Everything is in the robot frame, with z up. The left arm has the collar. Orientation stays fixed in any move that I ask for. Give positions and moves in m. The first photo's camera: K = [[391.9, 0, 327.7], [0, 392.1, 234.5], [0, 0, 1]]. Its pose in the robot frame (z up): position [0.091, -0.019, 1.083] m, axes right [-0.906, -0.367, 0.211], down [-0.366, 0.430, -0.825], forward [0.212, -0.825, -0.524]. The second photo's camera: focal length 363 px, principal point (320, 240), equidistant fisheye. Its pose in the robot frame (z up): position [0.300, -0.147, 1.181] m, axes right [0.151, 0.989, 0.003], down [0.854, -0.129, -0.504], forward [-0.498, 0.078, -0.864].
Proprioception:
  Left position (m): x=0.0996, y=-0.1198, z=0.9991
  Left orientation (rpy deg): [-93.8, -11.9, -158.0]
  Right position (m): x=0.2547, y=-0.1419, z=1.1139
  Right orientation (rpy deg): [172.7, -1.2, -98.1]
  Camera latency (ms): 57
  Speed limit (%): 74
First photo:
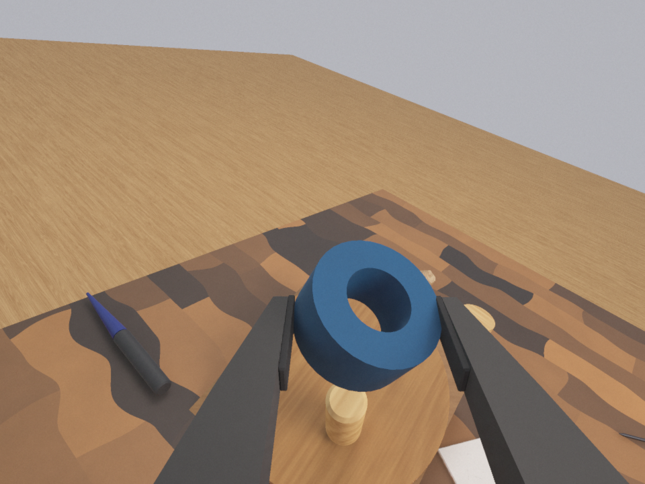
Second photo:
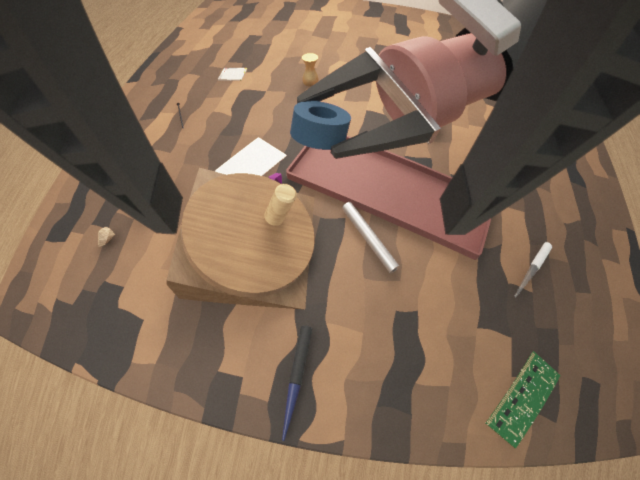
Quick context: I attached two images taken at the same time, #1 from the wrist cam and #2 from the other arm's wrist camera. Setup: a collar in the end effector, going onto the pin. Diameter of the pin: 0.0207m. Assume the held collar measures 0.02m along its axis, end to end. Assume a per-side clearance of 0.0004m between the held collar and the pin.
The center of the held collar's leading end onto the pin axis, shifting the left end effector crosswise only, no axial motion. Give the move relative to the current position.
x=-0.0006, y=-0.0016, z=0.0006
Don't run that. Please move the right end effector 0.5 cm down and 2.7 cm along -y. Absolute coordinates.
x=0.2547, y=-0.1689, z=1.1089
